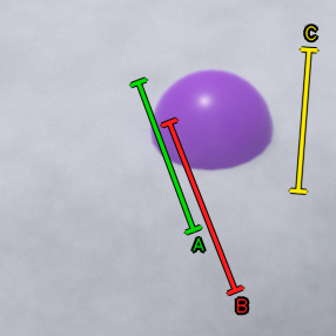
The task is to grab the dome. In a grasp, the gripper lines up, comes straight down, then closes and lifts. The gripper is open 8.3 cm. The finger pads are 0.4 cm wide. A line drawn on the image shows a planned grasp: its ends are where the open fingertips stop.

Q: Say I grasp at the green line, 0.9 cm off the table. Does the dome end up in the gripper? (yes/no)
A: no
